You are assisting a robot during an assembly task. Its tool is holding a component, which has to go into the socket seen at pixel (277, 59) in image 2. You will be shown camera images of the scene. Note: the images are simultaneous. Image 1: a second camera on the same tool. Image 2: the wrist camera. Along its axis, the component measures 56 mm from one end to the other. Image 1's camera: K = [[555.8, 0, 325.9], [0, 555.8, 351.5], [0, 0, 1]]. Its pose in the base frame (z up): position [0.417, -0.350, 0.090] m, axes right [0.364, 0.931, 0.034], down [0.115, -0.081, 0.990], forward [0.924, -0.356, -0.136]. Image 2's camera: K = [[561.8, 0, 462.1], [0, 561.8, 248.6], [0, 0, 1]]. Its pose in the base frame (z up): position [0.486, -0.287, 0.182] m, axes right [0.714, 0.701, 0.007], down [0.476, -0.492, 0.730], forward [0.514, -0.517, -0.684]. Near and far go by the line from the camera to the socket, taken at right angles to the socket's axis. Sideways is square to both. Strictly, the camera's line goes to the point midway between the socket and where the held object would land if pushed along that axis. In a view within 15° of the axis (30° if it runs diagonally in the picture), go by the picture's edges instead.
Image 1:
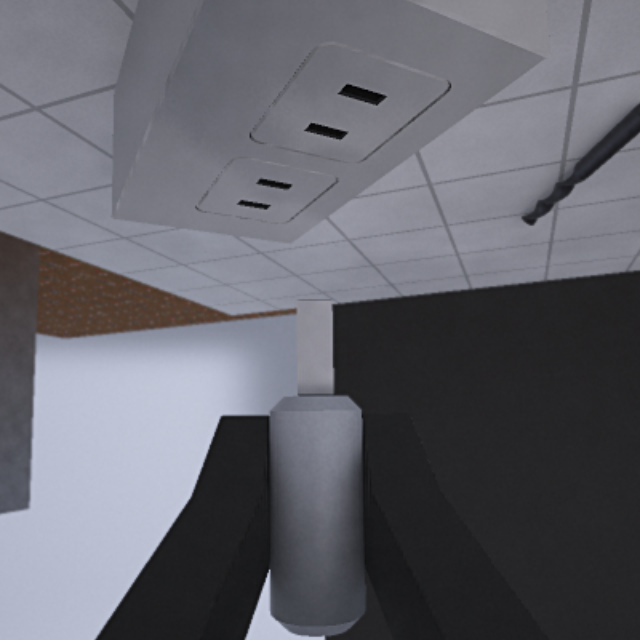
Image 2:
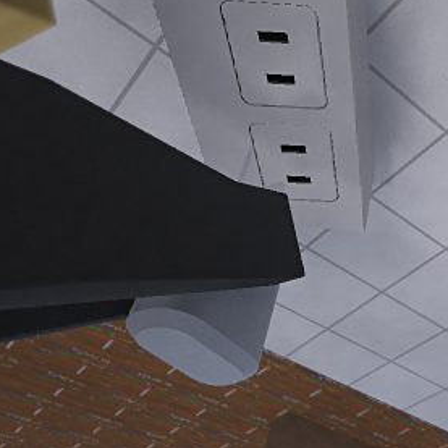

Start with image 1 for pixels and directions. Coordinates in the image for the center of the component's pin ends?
[314, 305]

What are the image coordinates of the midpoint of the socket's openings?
[343, 114]

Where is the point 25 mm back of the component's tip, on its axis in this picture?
[315, 438]

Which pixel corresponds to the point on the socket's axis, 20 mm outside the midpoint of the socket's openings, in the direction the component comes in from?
[348, 222]

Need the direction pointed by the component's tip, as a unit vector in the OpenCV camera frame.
[-0.01, -0.99, 0.10]

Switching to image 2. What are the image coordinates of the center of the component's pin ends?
[258, 168]

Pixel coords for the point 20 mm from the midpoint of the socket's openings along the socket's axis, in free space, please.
[260, 98]

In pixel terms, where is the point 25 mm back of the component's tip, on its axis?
[233, 240]

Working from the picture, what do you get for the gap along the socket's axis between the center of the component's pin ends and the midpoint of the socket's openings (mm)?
32

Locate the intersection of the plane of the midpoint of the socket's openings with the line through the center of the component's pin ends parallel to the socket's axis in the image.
[284, 101]

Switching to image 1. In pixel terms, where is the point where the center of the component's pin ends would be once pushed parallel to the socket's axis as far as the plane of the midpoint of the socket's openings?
[309, 148]

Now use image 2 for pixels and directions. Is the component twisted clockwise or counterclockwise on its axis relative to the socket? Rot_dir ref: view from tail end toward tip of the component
counterclockwise

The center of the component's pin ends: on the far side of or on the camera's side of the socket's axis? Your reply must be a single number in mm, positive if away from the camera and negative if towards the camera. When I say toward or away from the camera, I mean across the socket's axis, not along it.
12

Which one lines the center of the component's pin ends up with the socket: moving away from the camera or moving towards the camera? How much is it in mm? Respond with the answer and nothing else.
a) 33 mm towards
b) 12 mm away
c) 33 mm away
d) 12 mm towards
d

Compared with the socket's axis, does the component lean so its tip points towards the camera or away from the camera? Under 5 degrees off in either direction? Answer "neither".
neither

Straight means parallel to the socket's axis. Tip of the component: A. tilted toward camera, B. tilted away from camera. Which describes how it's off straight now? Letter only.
A
